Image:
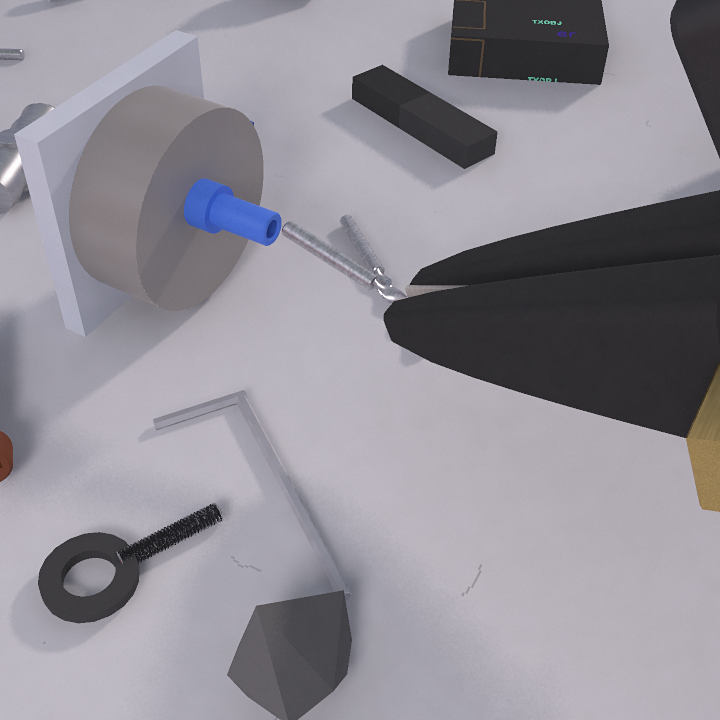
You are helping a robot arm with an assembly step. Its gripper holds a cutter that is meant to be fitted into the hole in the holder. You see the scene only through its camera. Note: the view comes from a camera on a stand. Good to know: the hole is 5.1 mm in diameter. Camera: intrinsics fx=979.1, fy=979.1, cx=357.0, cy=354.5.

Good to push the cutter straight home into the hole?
No. Swing the cutter's back end 11.3° up in the image and 3.1° toward the camera, pivoting on its leading end. Move the cutter 1.8 mm down in the image and 0.7 mm toward the camera. Then guide it straight in.
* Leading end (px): [285, 227]
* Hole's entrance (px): [272, 229]
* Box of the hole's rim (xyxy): [267, 220, 278, 239]
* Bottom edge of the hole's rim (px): [269, 239]
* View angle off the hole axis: 62.4°
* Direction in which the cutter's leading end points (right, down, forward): [-0.80, -0.53, 0.27]
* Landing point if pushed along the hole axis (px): [276, 223]
